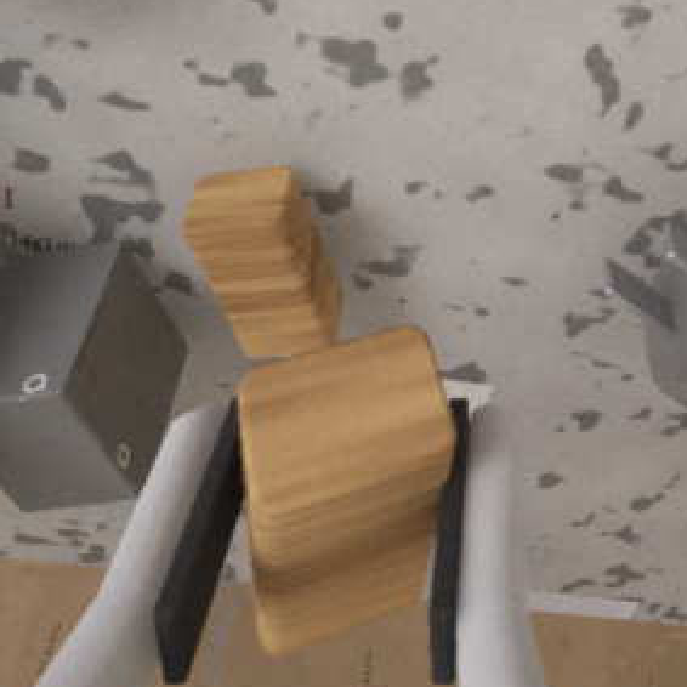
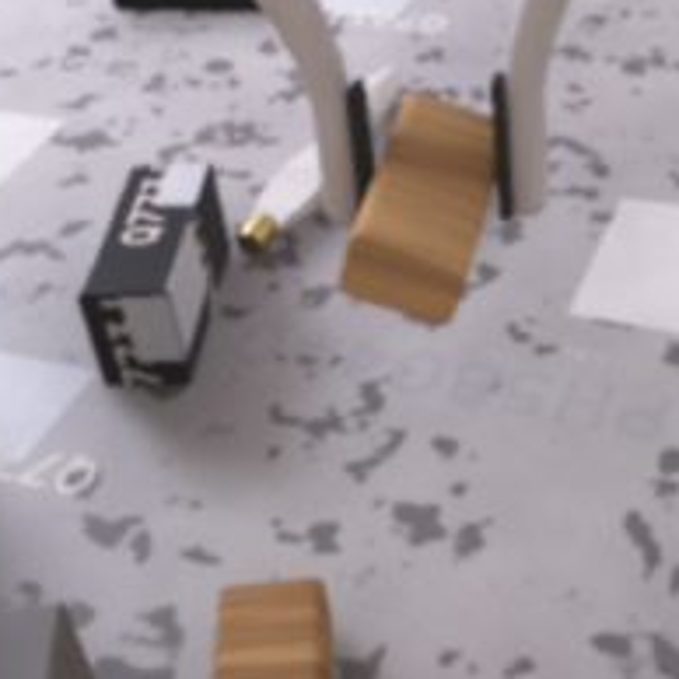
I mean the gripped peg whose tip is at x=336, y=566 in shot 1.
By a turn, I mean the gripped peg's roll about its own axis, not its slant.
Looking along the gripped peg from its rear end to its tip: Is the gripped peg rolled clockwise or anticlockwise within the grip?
anticlockwise
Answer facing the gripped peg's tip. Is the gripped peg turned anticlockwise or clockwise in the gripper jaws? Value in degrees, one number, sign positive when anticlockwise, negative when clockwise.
-20.4
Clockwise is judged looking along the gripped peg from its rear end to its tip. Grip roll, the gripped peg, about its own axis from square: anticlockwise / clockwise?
anticlockwise
